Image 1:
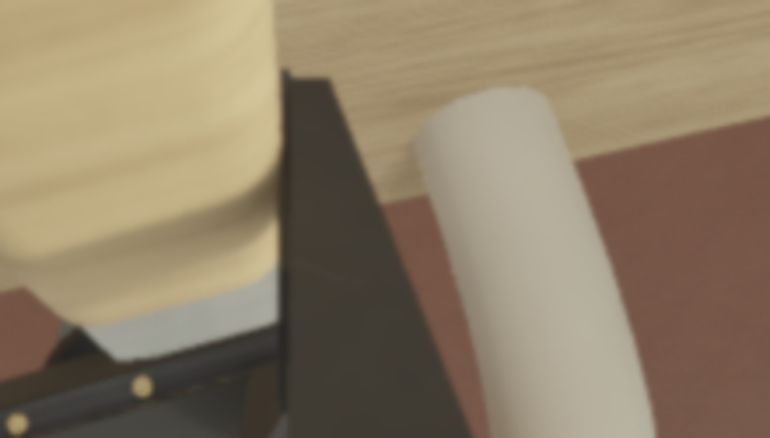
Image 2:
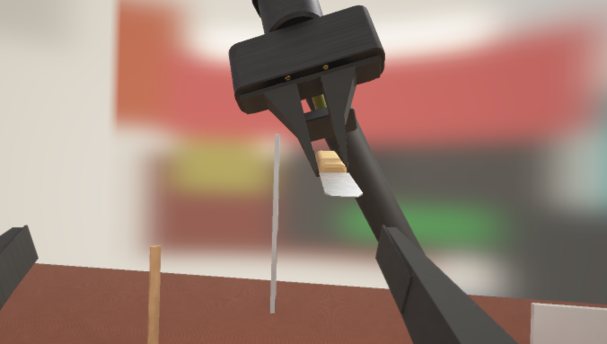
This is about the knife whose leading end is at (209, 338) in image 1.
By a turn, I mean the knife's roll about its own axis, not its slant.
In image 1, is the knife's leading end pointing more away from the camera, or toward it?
away
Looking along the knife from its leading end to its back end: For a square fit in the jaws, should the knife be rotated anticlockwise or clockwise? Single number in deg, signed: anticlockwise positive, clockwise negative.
+15
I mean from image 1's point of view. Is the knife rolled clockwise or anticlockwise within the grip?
anticlockwise
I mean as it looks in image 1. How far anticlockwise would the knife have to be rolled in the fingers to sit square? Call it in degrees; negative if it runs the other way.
-15
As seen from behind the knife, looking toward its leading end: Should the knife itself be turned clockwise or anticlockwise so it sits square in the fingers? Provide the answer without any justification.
clockwise
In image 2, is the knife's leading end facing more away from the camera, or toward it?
toward
